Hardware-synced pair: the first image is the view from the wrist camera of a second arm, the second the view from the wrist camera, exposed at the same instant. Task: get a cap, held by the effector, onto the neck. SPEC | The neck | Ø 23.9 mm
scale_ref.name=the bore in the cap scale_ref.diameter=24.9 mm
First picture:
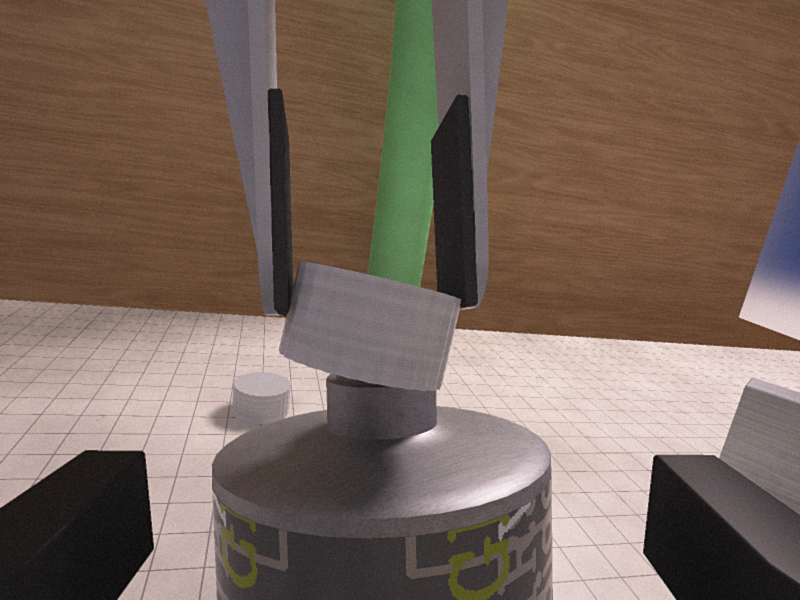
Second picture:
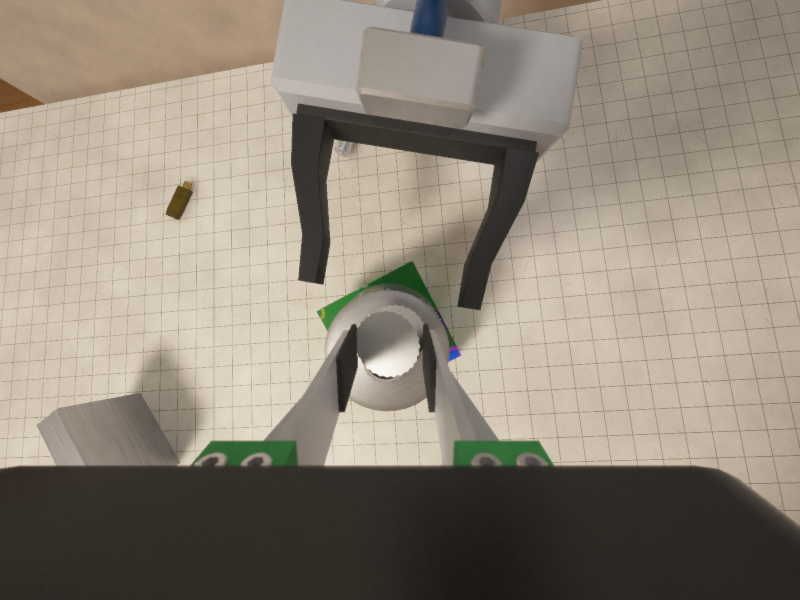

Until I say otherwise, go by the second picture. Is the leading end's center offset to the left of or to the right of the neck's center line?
right
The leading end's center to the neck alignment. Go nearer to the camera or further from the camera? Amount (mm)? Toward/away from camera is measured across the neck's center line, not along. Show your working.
The second picture: leading end at [396, 335], neck at [385, 361]
The first picture: leading end at [360, 368], neck at [381, 374]
Let g be the gap along the axis, d the offset away from the second picture's camera, and s the offset to the right in the second picture
s ≈ 4.0 mm
In the second picture it looks -13.5 mm out along the axis: 0.32 g + 0.95 d - 0.03 s = -13.5
In the first picture it looks 1.3 mm out along the axis: 0.98 g + 0.18 d = 1.3
Solving: g = 4.2 mm, d = -15.5 mm
Final answer: further, 15.5 mm
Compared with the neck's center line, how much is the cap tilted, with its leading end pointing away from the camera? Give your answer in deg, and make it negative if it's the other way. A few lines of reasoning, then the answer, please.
Leading end at [396, 335]
10 mm back along its center line: [390, 340]
If it were straight, that would be at [396, 340]
The difference has a component of 0.7 px further from the camera
At about 2.06 px/mm, that's 0.7 / 2.06 = 0.3 mm
Its rear end leans asin(0.3 / 10) = 2° that way, so its leading end points nearer to the camera
Final answer: -2
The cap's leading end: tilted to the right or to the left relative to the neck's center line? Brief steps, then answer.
Leading end at [396, 335]
10 mm back along its center line: [390, 340]
If it were straight, that would be at [396, 340]
The difference has a component of 5.3 px to the left
At about 2.12 px/mm, that's 5.3 / 2.12 = 2.5 mm
Its rear end leans asin(2.5 / 10) = 14° that way, so its leading end points to the right
Final answer: right
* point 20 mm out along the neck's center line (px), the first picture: [378, 282]
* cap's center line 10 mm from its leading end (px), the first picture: [372, 316]
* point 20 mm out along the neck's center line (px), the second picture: [383, 375]
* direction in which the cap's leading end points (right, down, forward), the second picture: [0.25, -0.14, 0.96]
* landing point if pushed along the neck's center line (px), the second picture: [396, 333]
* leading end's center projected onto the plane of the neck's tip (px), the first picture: [361, 389]
